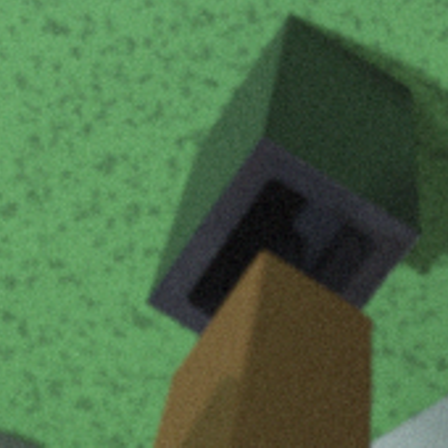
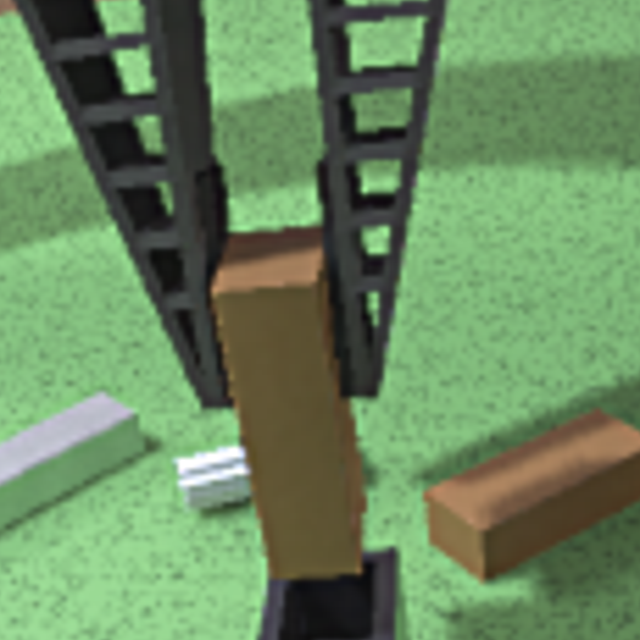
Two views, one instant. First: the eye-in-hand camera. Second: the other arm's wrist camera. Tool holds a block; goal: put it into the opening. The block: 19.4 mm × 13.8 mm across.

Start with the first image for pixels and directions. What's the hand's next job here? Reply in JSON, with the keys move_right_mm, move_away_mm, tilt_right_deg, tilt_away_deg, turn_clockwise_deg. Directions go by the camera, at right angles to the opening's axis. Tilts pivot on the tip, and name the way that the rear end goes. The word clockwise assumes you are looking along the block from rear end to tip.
{"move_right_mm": -0.4, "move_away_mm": 0.1, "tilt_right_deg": 0, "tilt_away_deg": 0, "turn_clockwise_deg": 0}

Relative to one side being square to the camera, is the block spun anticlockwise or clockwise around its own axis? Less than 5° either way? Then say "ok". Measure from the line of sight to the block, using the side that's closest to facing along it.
clockwise
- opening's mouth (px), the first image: (279, 272)
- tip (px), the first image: (270, 350)
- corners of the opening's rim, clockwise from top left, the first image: (271, 174), (380, 242), (287, 365), (182, 300)
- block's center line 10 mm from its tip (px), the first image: (259, 426)
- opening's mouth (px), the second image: (328, 601)
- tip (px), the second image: (319, 537)
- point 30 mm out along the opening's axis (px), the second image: (301, 444)
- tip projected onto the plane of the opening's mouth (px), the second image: (330, 600)
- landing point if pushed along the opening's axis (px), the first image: (282, 272)
